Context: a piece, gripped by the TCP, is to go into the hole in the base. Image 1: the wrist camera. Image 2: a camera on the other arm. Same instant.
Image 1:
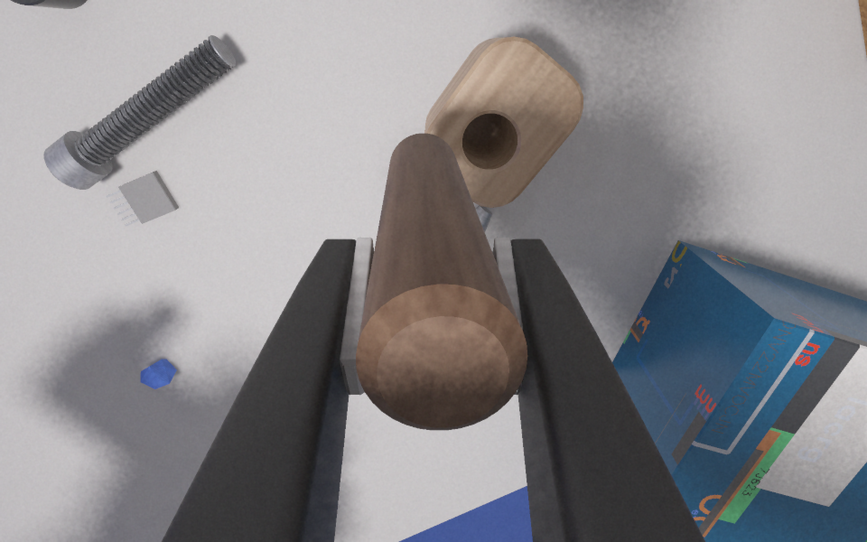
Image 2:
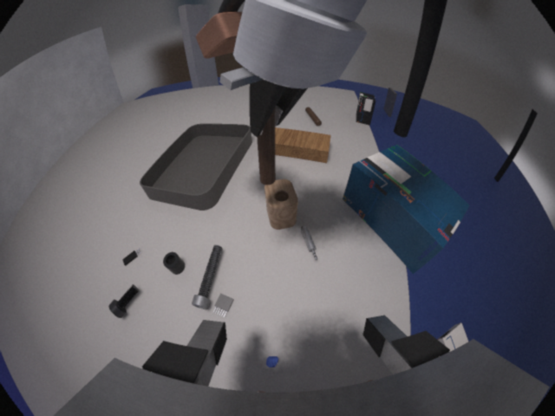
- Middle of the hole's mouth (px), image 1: [490, 142]
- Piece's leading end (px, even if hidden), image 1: [423, 165]
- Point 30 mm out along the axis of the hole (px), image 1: [502, 163]
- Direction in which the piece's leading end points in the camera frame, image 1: [-0.04, -0.40, 0.92]
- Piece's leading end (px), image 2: [267, 181]
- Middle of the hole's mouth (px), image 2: [281, 195]
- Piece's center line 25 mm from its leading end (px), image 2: [266, 161]
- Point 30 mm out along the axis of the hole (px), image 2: [281, 176]
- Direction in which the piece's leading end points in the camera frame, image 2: [0.00, 0.66, 0.75]
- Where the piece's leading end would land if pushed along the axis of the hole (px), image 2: [269, 204]
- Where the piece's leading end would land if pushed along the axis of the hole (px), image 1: [425, 139]
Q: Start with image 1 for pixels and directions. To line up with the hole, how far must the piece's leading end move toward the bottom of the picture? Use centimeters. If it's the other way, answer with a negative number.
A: +0.10
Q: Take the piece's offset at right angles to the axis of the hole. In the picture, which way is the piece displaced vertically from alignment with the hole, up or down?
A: Up
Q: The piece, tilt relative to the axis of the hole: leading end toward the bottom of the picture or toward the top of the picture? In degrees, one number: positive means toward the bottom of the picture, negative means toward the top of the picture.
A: 0
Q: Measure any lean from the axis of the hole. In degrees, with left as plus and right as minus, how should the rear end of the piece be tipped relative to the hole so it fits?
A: +2°
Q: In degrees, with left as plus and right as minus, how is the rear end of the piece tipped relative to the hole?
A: -2°
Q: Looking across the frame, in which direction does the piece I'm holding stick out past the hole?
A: To the left.
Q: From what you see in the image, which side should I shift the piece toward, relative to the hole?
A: The right
